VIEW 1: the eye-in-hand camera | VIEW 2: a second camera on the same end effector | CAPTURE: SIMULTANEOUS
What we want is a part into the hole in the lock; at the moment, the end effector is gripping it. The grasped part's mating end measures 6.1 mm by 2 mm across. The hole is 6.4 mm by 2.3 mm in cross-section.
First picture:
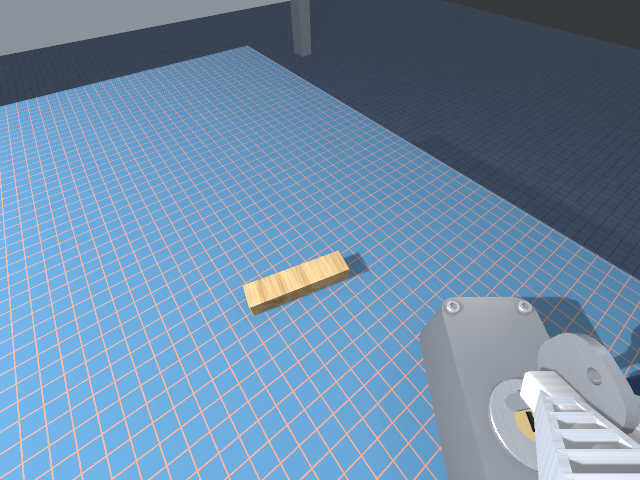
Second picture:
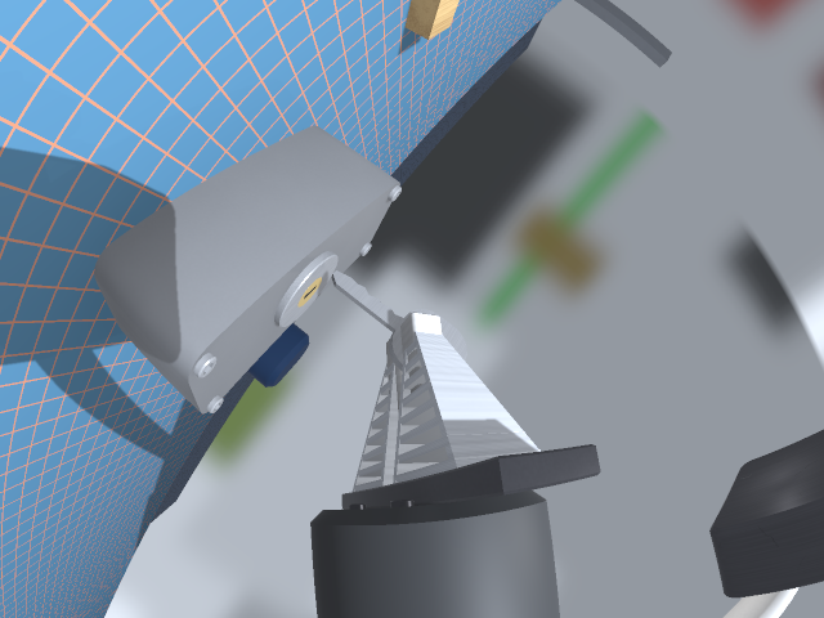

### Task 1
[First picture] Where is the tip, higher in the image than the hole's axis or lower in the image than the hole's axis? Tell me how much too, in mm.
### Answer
6.9 mm higher
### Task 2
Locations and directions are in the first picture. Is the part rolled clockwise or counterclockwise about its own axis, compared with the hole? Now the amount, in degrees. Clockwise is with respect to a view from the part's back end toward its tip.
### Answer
0 degrees
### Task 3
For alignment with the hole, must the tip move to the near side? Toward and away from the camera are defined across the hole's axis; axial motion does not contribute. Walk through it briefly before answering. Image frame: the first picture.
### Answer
The first picture: tip at [508, 402], hole at [532, 421]
The second picture: tip at [333, 273], hole at [310, 292]
Let g be the gap along the axis, d the offset away from the first picture's camera, and s the offset downward in the first picture
s ≈ -6.9 mm
In the first picture it looks -4.7 mm out along the axis: 0.53 g + 0.85 d + 0.04 s = -4.7
In the second picture it looks 2.2 mm out along the axis: 0.98 g + 0.2 d - 0.08 s = 2.2
Solving: g = 3.1 mm, d = -7.2 mm
Final answer: No
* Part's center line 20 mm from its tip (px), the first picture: [540, 393]
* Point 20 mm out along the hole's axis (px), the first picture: [568, 415]
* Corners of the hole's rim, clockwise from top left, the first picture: [525, 411], [531, 411], [539, 432], [532, 432]
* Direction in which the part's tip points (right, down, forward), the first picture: [0.00, 0.62, 0.79]
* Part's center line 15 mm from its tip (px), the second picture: [371, 303]
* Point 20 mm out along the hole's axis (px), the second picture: [358, 330]
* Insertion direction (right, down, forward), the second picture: [-0.79, -0.61, -0.02]
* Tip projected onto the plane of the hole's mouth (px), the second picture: [326, 267]
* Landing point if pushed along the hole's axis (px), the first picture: [503, 404]
